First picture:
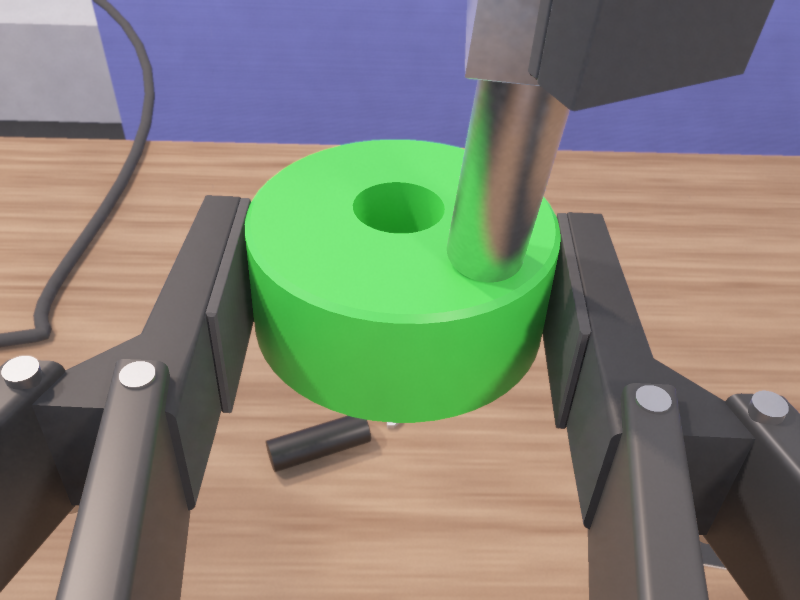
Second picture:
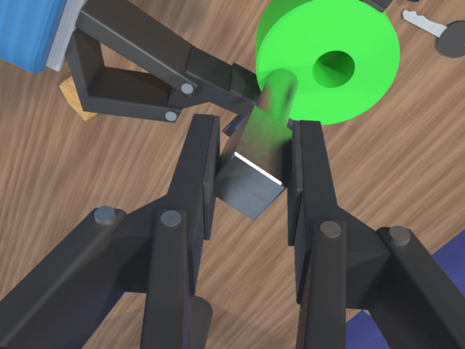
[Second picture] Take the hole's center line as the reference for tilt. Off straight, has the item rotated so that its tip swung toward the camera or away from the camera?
Away from the camera
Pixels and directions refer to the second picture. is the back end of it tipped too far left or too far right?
left
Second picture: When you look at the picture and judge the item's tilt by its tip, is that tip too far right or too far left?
The tip is too far right.
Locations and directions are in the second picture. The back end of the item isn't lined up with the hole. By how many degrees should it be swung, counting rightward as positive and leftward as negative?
+11°
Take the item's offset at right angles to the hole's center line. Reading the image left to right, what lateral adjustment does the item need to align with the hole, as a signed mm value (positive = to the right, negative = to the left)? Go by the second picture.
+19.7 mm
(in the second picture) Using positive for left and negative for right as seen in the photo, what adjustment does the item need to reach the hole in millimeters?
-19.7 mm
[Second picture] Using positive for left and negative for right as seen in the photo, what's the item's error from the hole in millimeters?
+19.7 mm
